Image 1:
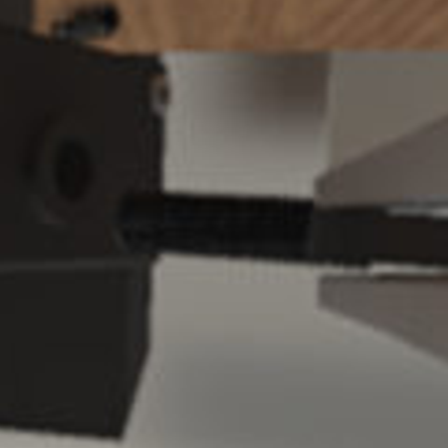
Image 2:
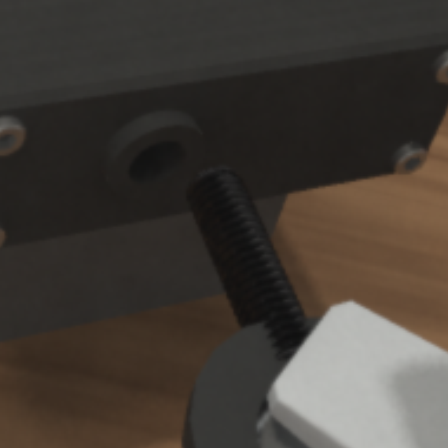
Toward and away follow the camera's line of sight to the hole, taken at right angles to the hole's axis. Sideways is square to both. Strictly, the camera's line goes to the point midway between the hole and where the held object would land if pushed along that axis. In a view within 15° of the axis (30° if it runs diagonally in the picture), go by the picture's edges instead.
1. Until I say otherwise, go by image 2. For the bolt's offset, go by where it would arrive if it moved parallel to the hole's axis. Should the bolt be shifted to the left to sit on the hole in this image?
Yes
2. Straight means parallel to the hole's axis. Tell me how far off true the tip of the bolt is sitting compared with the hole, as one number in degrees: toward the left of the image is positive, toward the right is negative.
-4°
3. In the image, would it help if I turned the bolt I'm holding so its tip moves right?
No
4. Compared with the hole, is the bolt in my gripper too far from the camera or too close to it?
It's too close to the camera.
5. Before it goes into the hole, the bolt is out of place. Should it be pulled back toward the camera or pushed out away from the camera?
Pushed out
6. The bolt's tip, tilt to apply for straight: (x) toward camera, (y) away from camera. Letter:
x
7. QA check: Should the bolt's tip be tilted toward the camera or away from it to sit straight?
The tip should be tilted 4° toward the camera.
